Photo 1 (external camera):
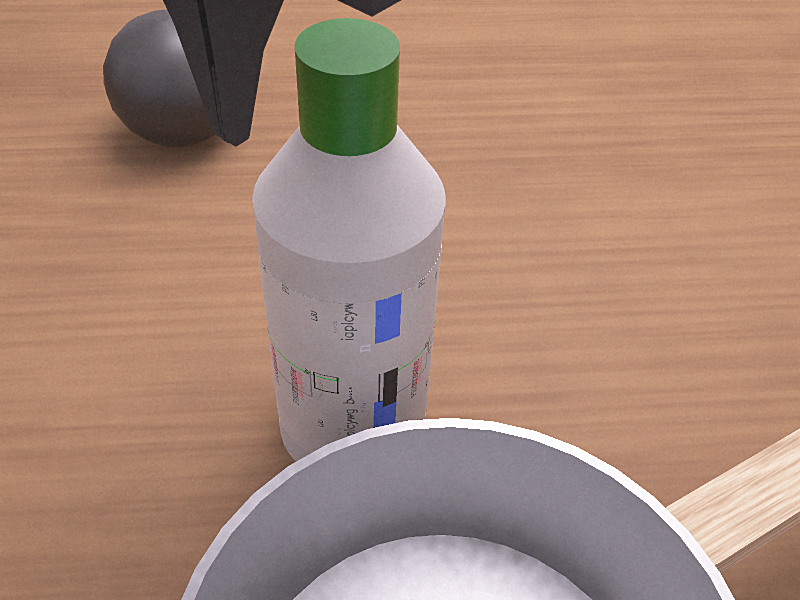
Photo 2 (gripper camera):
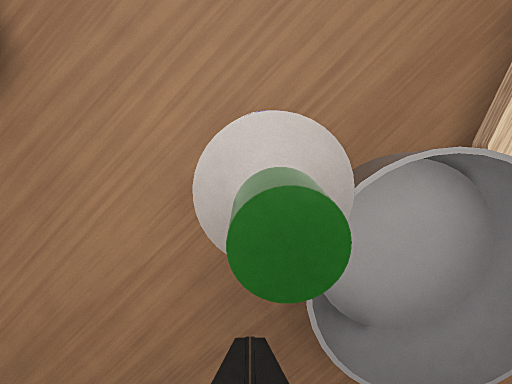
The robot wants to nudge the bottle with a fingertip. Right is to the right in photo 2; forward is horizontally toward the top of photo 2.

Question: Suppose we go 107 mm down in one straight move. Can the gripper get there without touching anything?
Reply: No.
